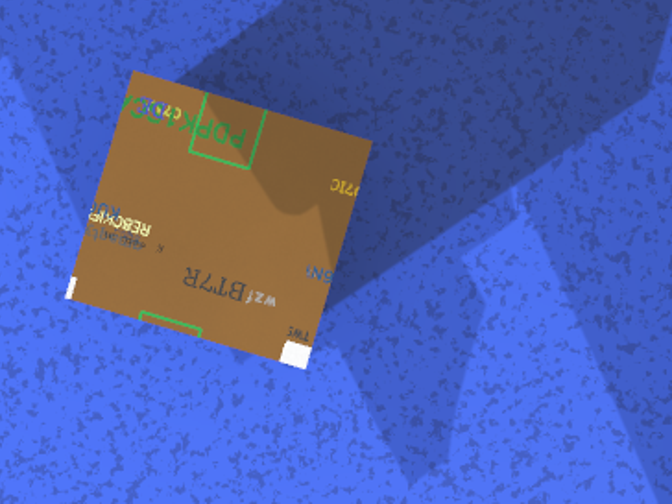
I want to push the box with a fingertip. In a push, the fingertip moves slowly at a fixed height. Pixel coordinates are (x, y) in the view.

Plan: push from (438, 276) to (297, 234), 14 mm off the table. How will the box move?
It slides along with almost no turn.
